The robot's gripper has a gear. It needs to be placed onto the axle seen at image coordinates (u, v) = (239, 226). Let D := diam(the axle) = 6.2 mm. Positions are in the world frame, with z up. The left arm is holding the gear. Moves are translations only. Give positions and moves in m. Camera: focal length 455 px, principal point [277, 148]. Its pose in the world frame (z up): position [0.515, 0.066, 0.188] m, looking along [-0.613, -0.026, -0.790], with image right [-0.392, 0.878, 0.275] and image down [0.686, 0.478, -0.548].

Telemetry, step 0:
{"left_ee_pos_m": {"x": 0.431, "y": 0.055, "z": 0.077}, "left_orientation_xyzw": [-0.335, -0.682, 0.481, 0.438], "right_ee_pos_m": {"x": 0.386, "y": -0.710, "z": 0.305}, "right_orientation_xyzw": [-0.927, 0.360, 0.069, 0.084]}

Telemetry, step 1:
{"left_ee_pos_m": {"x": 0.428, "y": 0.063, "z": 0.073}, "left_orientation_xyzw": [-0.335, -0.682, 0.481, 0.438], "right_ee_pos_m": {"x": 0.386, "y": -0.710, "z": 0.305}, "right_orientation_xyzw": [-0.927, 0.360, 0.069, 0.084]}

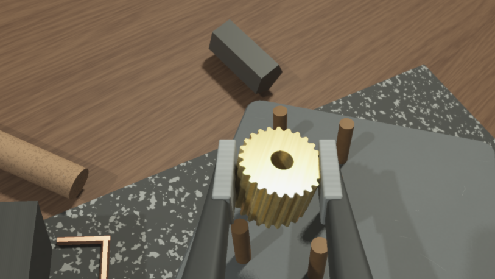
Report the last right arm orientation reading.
[-0.927, 0.360, 0.069, 0.084]
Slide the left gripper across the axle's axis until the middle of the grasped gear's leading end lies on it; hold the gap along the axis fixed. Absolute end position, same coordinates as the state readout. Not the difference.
{"x": 0.435, "y": 0.055, "z": 0.070}
